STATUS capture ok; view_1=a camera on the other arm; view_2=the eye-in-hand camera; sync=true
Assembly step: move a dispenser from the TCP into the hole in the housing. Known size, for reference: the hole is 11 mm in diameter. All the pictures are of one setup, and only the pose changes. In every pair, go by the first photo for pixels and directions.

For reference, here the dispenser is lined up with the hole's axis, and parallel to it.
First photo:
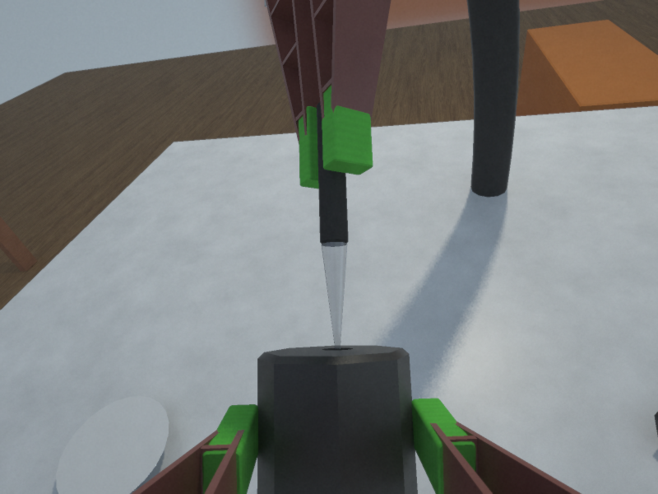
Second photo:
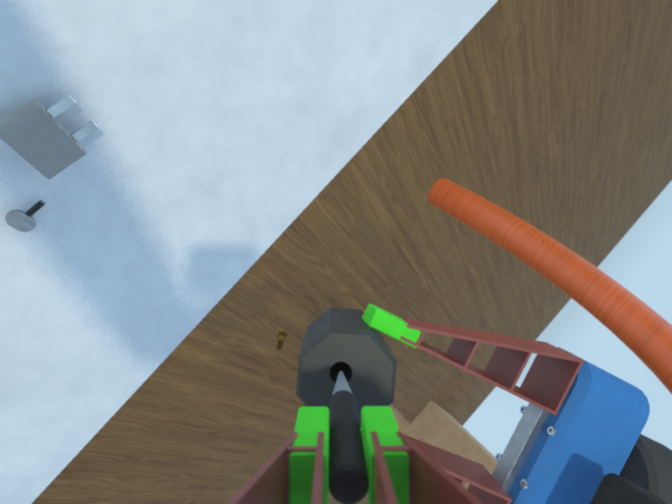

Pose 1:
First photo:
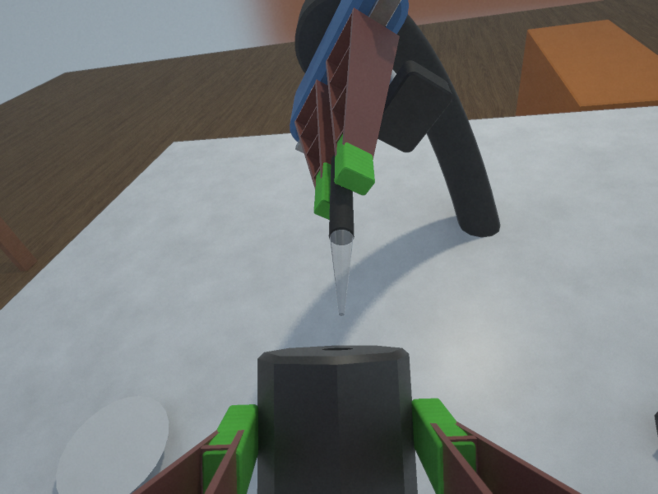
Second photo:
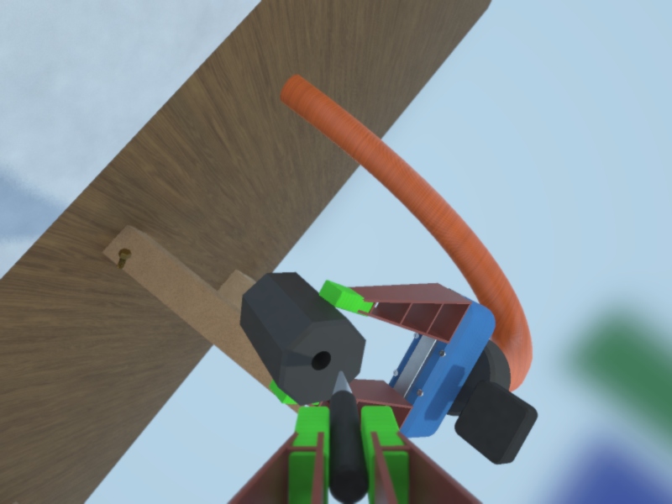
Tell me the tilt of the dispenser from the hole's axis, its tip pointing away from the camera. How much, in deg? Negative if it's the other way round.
-33.6
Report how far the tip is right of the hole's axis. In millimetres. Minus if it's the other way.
1.7
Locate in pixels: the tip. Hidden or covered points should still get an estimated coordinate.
(341, 314)
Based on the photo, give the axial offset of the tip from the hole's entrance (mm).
11.8 mm
